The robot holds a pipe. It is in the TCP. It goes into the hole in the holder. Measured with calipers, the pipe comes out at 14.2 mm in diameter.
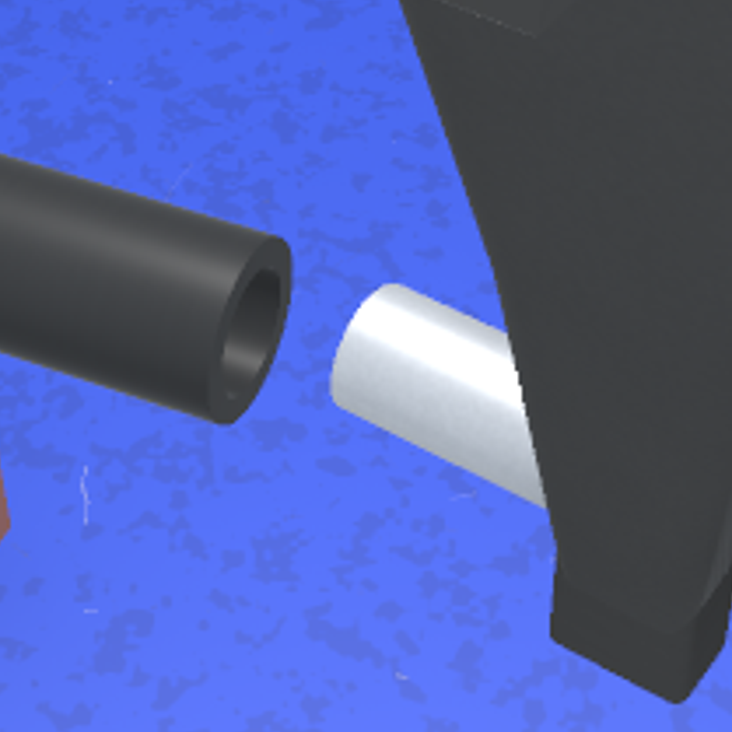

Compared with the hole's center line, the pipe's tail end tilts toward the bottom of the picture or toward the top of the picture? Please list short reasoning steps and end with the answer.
Tip at [369, 346]
10 mm back along its center line: [450, 384]
If it were straight, that would be at [459, 373]
The difference has a component of 12.9 px toward the bottom of the picture
At about 9.75 px/mm, that's 12.9 / 9.75 = 1.3 mm
Its tail end leans asin(1.3 / 10) = 7° that way, so its tip points toward the top of the picture
So: down
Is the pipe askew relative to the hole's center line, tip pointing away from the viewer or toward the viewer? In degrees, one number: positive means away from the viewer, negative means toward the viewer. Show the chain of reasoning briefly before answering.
Tip at [369, 346]
10 mm back along its center line: [450, 384]
If it were straight, that would be at [459, 373]
The difference has a component of 3.1 px toward the viewer
At about 2.18 px/mm, that's 3.1 / 2.18 = 1.4 mm
Its tail end leans asin(1.4 / 10) = 8° that way, so its tip points away from the viewer
So: 8
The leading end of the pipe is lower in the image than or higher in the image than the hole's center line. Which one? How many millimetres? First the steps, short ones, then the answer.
Tip at [369, 346], hole at [251, 331]
Gap along the axis ≈ 14.5 mm
Pushed straight in, it lands at [244, 307]
Its miss has a component of 21.2 px toward the top of the picture
Scale that way ≈ 9.31 px/mm
Offset = 21.2 / 9.31 = 2.3 mm
So: 2.3 mm higher
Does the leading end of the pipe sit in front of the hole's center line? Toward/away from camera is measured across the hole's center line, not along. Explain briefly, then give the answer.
Tip at [369, 346], hole at [251, 331]
Gap along the axis ≈ 14.5 mm
Pushed straight in, it lands at [244, 307]
Its miss has a component of 14.7 px toward the viewer
Scale that way ≈ 3.02 px/mm
Offset = 14.7 / 3.02 = 4.9 mm
So: yes
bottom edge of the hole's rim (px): [231, 397]
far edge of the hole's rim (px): [272, 337]
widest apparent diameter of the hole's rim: 137 px
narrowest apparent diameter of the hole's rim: 44 px
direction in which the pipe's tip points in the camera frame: [-0.81, -0.41, 0.42]
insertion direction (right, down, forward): [-0.91, -0.30, 0.29]
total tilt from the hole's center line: 11°
